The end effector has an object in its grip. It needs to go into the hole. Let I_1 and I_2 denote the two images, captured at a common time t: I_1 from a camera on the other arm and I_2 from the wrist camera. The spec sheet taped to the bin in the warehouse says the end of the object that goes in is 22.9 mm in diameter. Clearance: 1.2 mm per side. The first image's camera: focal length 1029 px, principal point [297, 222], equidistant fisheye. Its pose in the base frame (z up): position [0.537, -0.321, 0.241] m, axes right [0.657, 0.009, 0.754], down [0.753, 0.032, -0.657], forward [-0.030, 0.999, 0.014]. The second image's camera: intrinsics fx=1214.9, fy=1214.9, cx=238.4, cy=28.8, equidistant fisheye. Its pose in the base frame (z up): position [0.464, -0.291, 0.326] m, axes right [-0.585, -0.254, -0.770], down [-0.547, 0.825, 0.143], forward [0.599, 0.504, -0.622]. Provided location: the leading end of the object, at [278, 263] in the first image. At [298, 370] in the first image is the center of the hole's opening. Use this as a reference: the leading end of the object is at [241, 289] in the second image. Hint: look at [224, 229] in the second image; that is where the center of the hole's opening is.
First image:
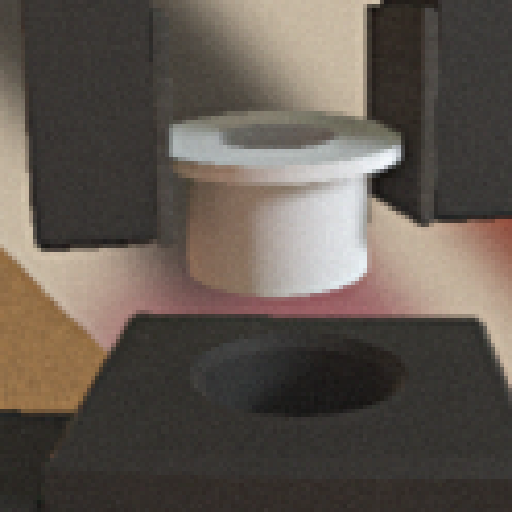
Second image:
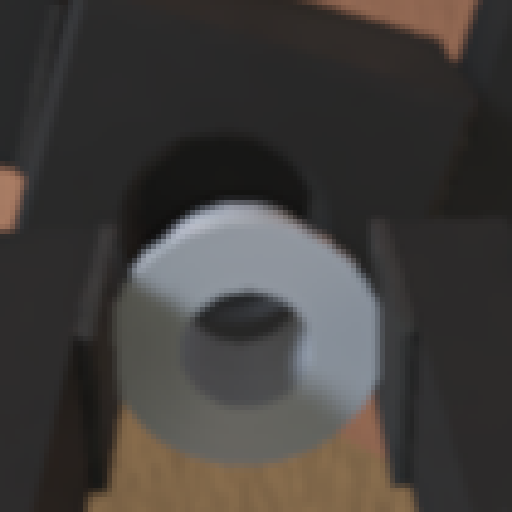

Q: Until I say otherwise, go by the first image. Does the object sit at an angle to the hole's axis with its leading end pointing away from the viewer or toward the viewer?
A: Away
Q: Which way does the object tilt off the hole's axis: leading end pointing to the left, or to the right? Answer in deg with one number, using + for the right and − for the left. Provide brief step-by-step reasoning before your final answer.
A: Leading end at [278, 263]
10 mm back along its center line: [277, 188]
If it were straight, that would be at [278, 187]
The difference has a component of 1.0 px to the left
At about 7.99 px/mm, that's 1.0 / 7.99 = 0.1 mm
Its tail end leans asin(0.1 / 10) = 1° that way, so its leading end points to the right
Answer: +1
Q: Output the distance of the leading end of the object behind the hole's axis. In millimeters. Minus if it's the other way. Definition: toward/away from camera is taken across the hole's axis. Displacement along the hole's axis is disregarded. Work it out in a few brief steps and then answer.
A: The first image: leading end at [278, 263], hole at [298, 370]
The second image: leading end at [241, 289], hole at [224, 229]
Let g be the gap along the axis, d the offset away from the first image's camera, and s the offset to the right in the first image
s ≈ -2.5 mm
In the first image it looks 13.6 mm out along the axis: 0.93 g + 0.38 d = 13.6
In the second image it looks 7.5 mm out along the axis: 0.41 g + 0.89 d - 0.21 s = 7.5
Solving: g = 14.1 mm, d = 1.4 mm
Answer: +1.4
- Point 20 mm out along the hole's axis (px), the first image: [298, 222]
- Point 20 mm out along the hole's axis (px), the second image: [223, 298]
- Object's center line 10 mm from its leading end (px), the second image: [243, 324]
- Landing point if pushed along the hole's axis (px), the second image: [240, 241]
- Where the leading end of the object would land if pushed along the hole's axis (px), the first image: [279, 367]
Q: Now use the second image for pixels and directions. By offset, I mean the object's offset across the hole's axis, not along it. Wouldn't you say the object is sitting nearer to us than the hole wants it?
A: No
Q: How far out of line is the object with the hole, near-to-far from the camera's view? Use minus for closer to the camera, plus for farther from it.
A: +1.8 mm
